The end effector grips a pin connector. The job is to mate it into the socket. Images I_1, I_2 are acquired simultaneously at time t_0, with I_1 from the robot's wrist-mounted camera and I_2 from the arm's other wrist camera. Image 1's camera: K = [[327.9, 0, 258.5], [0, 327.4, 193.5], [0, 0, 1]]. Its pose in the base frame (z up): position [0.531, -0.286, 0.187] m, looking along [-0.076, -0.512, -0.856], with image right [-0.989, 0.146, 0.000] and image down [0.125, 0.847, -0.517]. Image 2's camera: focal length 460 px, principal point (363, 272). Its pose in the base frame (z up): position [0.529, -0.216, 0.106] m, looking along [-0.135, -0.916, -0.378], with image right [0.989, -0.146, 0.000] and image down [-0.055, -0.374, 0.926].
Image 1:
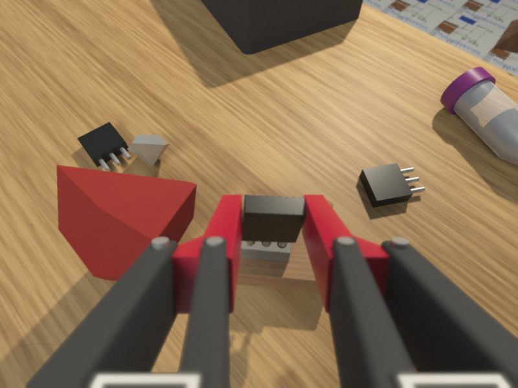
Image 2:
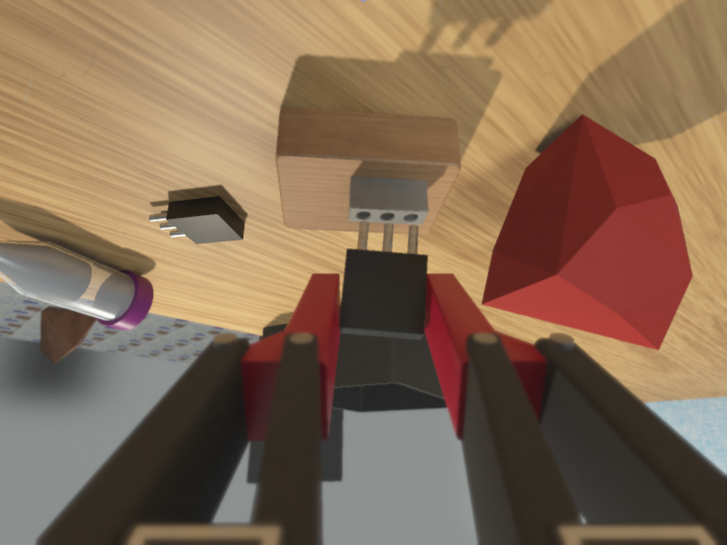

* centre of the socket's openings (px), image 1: (266, 242)
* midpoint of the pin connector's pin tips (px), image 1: (265, 243)
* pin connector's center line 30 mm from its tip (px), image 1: (273, 212)
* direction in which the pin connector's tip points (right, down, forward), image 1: [-0.09, 0.57, 0.82]
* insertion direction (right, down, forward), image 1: [0.00, 0.52, 0.86]
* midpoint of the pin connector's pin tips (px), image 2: (389, 224)
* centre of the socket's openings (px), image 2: (387, 216)
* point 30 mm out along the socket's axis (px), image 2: (389, 302)
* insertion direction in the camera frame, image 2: [0.00, -0.93, 0.38]
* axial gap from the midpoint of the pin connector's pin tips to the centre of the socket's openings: 4 mm
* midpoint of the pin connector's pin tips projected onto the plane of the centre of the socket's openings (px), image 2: (388, 213)
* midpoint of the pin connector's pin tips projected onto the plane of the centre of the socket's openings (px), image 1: (265, 247)
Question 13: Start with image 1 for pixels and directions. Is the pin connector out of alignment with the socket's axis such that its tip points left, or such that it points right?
left
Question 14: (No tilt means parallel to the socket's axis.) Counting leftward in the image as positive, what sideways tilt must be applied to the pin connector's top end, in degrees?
5°
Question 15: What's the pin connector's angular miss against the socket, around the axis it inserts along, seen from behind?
6 degrees counterclockwise
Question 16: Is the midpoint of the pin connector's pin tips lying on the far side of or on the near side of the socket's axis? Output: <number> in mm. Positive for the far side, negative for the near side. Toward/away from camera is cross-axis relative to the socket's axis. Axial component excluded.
-3
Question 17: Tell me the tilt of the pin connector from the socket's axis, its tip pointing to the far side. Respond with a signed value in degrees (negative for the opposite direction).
-4
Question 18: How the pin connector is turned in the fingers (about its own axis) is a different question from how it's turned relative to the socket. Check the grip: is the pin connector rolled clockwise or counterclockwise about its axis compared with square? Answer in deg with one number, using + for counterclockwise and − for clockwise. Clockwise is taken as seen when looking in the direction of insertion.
0
